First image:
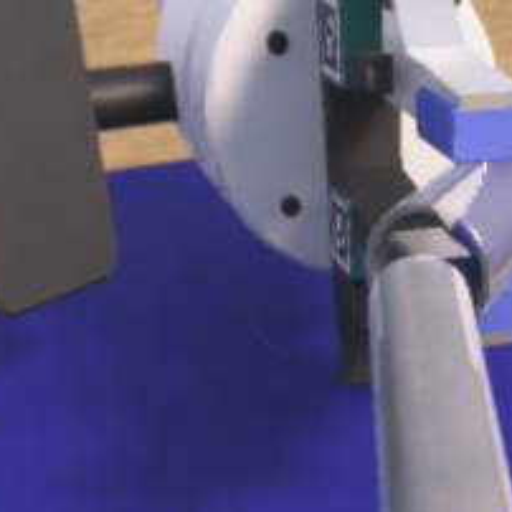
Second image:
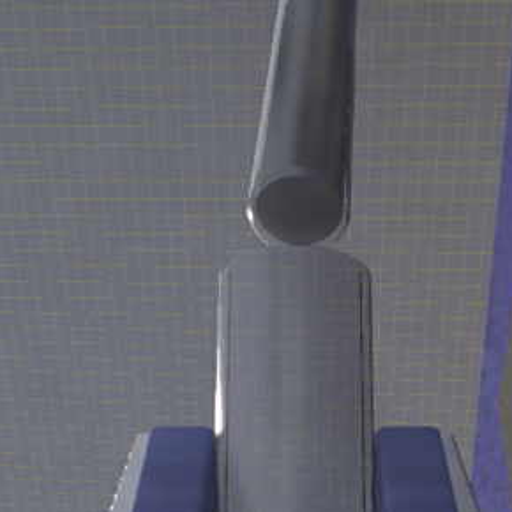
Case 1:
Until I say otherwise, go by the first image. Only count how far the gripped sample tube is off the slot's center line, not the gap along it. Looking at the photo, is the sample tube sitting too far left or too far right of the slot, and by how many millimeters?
Too far right, 3 mm

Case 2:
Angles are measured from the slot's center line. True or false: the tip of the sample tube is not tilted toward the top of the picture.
False

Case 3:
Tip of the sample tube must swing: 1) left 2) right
2
